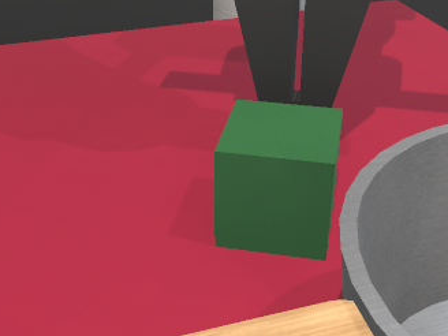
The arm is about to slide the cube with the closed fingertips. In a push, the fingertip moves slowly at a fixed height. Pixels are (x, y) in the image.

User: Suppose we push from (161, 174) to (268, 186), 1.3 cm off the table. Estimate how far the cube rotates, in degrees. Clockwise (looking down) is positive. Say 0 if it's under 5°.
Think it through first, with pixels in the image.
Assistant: In the image, it goes mostly right.
The center of mass is at (279, 177). Projected to the push's height, it's at (278, 188).
The push's line passes through the center of mass.
Pushing right, through the center of mass, slides it with almost no turn.
Answer: 0
